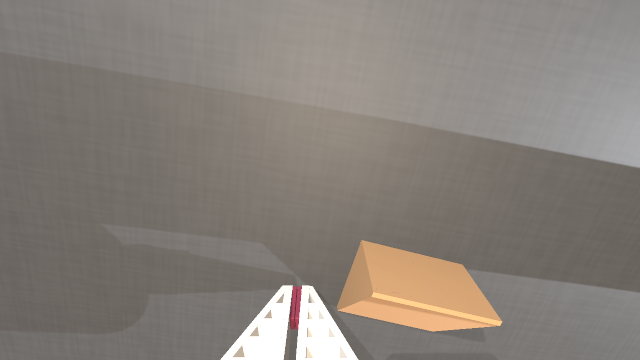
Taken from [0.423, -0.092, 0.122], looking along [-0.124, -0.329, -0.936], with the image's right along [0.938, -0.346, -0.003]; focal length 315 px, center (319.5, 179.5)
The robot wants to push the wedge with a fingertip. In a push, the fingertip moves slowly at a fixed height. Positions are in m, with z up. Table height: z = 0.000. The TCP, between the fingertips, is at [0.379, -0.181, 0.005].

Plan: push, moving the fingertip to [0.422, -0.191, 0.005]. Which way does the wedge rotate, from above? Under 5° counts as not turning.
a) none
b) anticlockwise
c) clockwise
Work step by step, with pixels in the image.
The push goes from [297, 291] to [394, 282].
In the image, it goes mostly right.
The center of mass is at [408, 294]. Projected to the push's height, it's at [404, 283].
The push's line passes through the center of mass.
Pushing right, through the center of mass, slides it with almost no turn.
Answer: a
